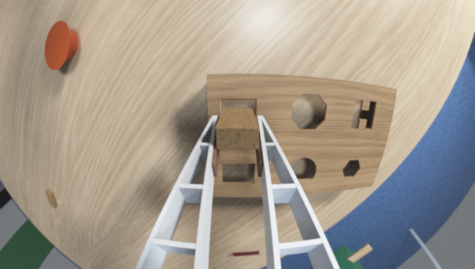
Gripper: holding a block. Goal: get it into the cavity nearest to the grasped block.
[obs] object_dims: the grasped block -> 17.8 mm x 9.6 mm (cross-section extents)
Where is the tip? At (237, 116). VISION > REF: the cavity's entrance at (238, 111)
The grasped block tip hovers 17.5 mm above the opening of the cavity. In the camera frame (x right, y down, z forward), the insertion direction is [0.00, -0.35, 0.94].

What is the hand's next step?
It's lined up and straight, so push it straight in.
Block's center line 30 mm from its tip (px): (237, 132)
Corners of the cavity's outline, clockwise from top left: (221, 100), (255, 100), (255, 121), (221, 121)
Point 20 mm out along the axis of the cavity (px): (238, 118)
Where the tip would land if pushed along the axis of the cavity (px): (237, 109)
